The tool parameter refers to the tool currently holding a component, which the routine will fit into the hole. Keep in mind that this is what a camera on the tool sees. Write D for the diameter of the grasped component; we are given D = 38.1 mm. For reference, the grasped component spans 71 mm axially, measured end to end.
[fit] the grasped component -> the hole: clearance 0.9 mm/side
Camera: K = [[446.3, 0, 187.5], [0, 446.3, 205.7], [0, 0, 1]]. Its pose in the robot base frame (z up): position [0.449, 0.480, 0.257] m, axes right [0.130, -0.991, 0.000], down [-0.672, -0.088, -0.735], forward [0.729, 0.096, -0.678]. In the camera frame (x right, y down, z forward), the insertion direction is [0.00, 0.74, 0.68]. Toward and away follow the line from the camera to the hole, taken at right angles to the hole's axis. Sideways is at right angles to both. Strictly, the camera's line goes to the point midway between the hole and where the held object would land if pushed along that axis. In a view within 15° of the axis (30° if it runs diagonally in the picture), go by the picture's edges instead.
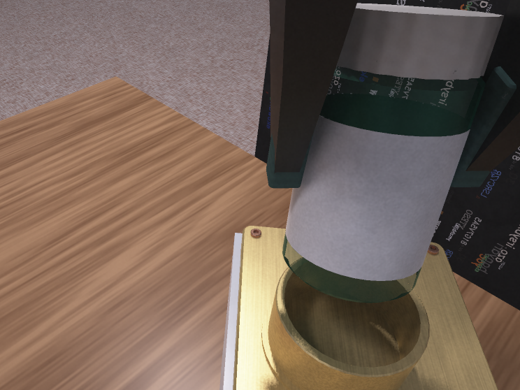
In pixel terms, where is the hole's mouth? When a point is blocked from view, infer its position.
(350, 305)
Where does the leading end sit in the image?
(345, 265)
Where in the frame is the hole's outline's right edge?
(419, 334)
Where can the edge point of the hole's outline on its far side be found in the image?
(366, 262)
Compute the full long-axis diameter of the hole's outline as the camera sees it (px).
143 px
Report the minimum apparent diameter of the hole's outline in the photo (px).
102 px
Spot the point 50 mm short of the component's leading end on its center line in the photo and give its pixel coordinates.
(387, 99)
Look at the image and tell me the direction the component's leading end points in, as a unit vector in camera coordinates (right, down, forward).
[-0.05, 0.89, 0.46]
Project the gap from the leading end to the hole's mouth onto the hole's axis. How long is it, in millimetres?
10.6 mm
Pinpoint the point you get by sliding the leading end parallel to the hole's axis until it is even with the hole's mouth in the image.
(337, 287)
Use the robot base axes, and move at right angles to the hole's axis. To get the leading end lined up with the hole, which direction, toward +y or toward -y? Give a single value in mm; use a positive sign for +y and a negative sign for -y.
-3.1
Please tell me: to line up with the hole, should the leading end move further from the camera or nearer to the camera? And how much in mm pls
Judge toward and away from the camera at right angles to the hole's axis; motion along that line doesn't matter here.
nearer, 4.8 mm
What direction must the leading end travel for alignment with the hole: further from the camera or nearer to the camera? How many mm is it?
nearer, 4.8 mm
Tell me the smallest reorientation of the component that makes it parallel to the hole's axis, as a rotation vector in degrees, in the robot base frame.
[-1, -15, 0]
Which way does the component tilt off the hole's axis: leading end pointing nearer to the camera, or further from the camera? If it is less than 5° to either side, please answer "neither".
nearer
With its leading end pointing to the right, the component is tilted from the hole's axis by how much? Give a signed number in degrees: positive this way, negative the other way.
5
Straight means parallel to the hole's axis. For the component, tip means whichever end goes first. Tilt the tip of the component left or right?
Left
